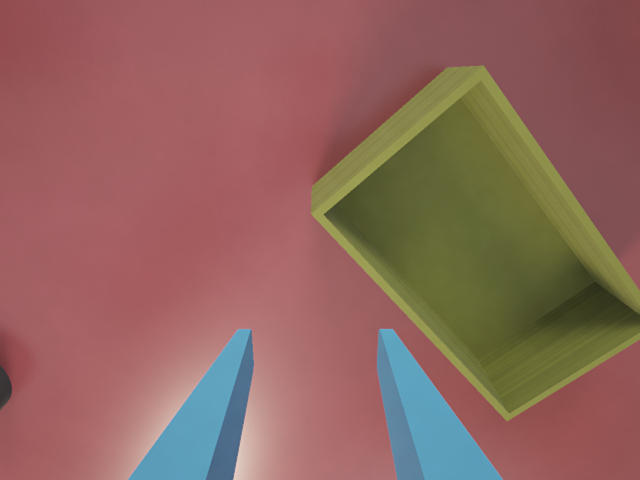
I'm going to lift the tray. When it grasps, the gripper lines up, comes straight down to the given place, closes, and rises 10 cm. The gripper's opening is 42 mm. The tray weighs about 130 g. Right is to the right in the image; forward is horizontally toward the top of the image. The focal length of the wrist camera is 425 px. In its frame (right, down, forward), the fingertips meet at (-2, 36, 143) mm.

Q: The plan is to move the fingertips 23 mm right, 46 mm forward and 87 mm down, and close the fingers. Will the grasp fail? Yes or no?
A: No
